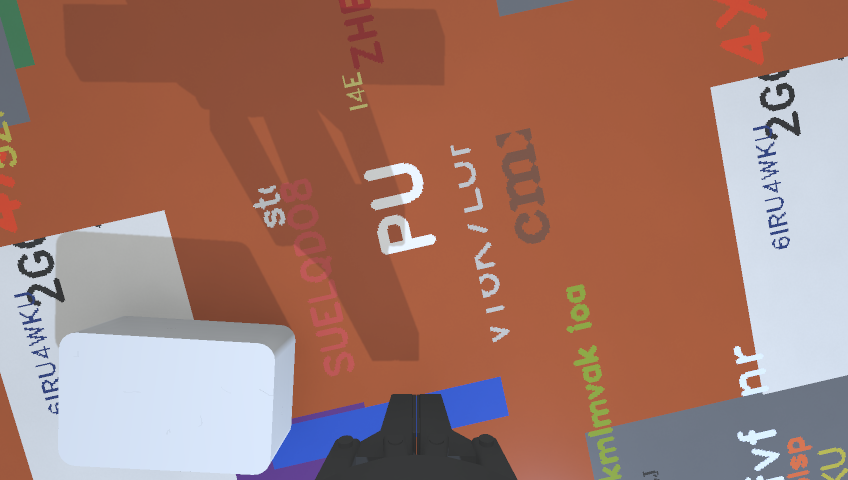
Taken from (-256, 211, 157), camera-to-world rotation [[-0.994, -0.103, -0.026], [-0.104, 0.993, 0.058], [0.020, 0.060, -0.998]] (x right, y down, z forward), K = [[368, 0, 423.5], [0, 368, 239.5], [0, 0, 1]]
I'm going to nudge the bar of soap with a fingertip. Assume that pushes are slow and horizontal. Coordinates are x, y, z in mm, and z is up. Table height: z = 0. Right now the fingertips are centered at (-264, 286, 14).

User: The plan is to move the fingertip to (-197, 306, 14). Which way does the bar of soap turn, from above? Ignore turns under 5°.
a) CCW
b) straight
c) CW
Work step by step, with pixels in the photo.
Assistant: The push goes from (416, 408) to (244, 440).
In the photo, it goes mostly left.
The center of mass is at (185, 390). Projected to the push's height, it's at (182, 393).
The push's line passes below the center of mass.
Pushing left, below the center of mass, turns it clockwise.
Answer: c
